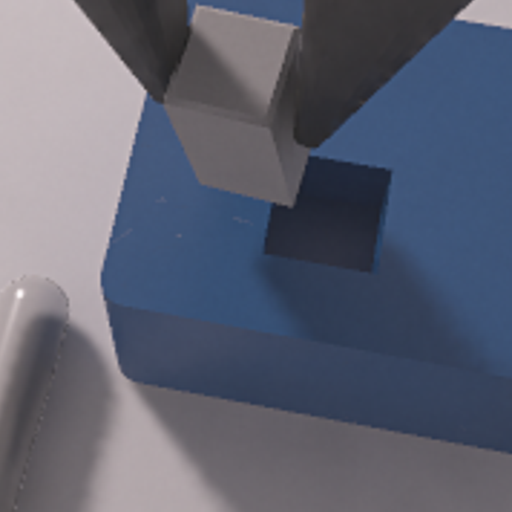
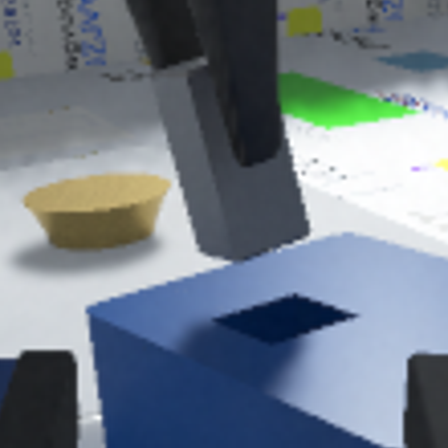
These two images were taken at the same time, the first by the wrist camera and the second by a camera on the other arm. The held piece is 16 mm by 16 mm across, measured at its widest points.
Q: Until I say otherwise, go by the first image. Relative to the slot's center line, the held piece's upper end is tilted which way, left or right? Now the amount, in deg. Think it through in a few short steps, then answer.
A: Tip at [260, 153]
30 mm back along its center line: [236, 76]
If it were straight, that would be at [268, 60]
The difference has a component of 29.1 px left
At about 6.9 px/mm, that's 29.1 / 6.9 = 4.2 mm
Its upper end leans asin(4.2 / 30) = 8° that way, so its tip points right
So: 8° left
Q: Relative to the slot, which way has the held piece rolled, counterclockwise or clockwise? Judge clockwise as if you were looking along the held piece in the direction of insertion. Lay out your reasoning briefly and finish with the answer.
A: Across its tip, its midline runs from [220, 143] to [301, 163]
Matched to the slot, that would run from [219, 148] to [302, 158]
So it's rolled about 7° clockwise
So: Clockwise
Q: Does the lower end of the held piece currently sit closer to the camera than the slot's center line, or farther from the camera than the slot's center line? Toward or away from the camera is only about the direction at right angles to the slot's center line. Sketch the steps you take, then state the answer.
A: The first image: tip at [260, 153], slot at [328, 210]
The second image: tip at [255, 247], slot at [284, 318]
Let g be the gap along the axis, d the offset away from the first image's camera, and s the offset to the right in the first image
s ≈ -12.6 mm
In the first image it looks 7.0 mm out along the axis: 0.41 g + 0.91 d + 0.06 s = 7.0
In the second image it looks 13.5 mm out along the axis: 0.95 g + 0.2 d - 0.26 s = 13.5
Solving: g = 9.9 mm, d = 4.1 mm
So: Farther
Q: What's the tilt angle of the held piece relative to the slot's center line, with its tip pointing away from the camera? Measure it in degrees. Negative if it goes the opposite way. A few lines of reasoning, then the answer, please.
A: Tip at [260, 153]
30 mm back along its center line: [236, 76]
If it were straight, that would be at [268, 60]
The difference has a component of 18.4 px closer to the camera
At about 6.01 px/mm, that's 18.4 / 6.01 = 3.1 mm
Its upper end leans asin(3.1 / 30) = 6° that way, so its tip points farther from the camera
So: 6
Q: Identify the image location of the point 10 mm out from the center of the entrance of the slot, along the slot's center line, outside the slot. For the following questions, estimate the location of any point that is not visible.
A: [333, 186]
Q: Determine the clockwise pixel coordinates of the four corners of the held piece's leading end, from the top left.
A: [233, 105], [313, 124], [289, 202], [208, 182]
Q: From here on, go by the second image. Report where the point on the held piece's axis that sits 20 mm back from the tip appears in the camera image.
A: [227, 141]
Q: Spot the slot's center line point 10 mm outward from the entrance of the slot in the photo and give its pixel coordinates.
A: [279, 264]
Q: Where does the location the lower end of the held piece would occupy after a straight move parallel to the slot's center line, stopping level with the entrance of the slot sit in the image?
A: [259, 298]
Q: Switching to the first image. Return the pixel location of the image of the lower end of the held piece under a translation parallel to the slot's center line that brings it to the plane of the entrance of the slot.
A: [258, 178]
